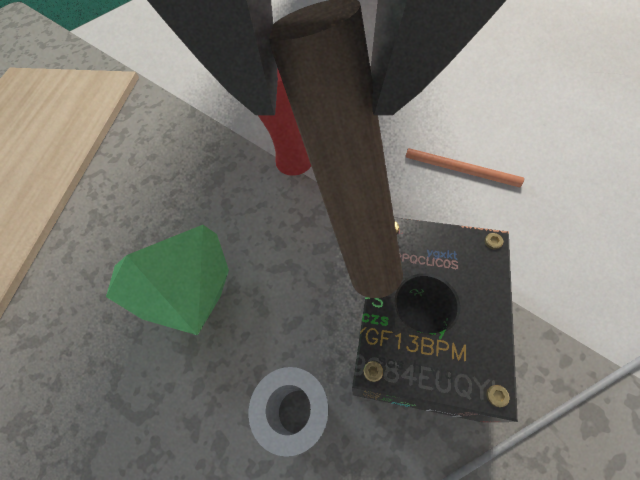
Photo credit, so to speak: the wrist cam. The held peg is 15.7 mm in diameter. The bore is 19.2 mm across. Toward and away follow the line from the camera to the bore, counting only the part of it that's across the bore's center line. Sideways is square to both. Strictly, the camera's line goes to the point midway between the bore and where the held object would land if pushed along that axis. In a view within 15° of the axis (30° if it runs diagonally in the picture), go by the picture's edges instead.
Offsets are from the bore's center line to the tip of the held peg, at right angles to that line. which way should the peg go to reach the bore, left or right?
right
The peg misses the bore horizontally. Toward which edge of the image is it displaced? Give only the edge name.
left
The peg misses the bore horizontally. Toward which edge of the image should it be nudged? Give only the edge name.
right
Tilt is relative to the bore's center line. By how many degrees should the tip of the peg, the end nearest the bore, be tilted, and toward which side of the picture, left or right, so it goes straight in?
15° to the left
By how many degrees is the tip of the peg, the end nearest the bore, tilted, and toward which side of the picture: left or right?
15° to the right
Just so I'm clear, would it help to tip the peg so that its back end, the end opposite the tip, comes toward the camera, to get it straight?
Yes
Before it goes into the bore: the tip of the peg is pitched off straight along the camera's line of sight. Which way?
Toward the lens
